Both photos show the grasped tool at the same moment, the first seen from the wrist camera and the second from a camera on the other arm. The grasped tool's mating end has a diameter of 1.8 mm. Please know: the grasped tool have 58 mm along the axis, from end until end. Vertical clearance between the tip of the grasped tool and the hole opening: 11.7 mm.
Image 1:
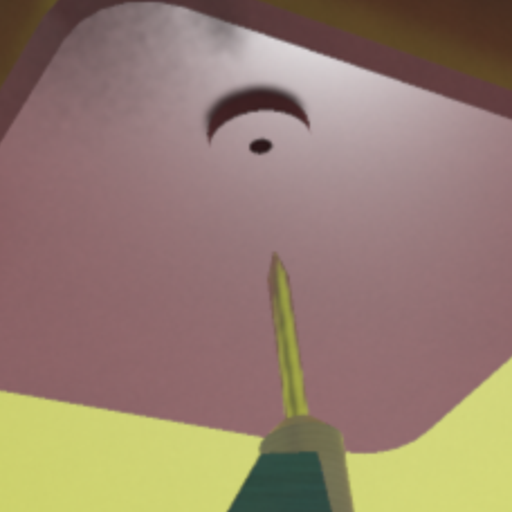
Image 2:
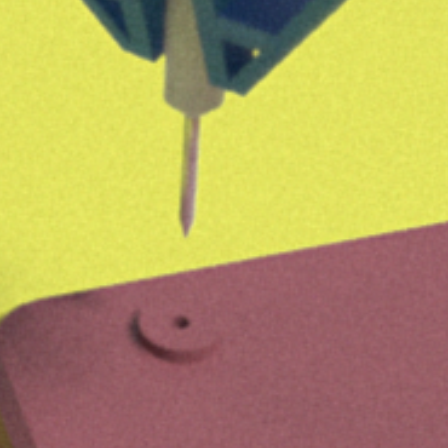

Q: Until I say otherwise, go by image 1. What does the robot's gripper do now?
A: It's lined up and straight, so push it straight in.
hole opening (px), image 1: (260, 146)
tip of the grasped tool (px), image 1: (274, 252)
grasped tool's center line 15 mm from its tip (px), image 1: (296, 409)
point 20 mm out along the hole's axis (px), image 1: (286, 335)
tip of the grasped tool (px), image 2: (185, 238)
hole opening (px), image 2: (180, 322)
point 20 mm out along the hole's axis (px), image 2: (189, 174)
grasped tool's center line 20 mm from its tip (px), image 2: (194, 79)
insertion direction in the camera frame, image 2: [0.00, 0.86, 0.51]
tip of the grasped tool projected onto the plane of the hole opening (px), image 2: (180, 322)
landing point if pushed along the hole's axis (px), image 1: (260, 146)
